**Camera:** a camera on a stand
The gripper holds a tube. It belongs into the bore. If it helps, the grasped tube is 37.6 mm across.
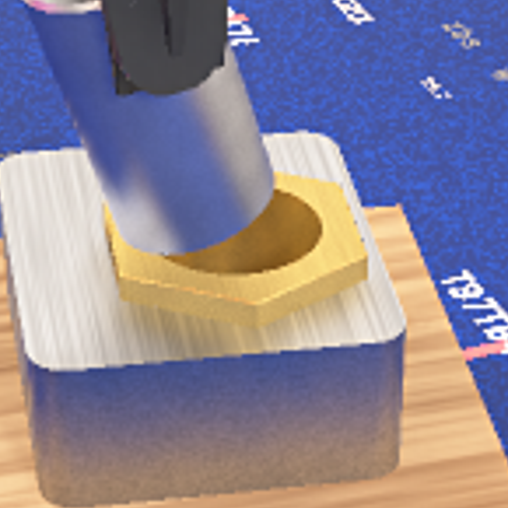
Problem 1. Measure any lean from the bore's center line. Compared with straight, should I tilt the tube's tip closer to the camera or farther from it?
Closer to the camera.
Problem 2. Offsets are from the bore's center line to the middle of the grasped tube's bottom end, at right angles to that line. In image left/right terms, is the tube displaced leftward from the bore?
Yes
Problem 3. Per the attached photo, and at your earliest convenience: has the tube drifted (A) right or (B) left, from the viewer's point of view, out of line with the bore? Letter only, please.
B
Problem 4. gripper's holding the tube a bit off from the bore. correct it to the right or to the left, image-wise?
to the right
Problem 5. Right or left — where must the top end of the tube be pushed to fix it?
It must be pushed to the right.
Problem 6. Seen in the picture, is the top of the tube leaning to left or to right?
left
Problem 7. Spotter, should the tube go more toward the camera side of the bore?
No
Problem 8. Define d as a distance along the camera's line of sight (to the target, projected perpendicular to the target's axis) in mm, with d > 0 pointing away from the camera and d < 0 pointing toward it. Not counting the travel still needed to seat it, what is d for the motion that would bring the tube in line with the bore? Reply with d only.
12.9
